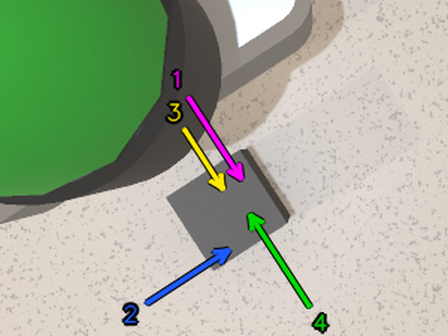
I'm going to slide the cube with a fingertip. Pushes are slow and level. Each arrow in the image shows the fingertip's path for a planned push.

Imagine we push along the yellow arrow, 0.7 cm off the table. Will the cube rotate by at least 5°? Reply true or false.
false
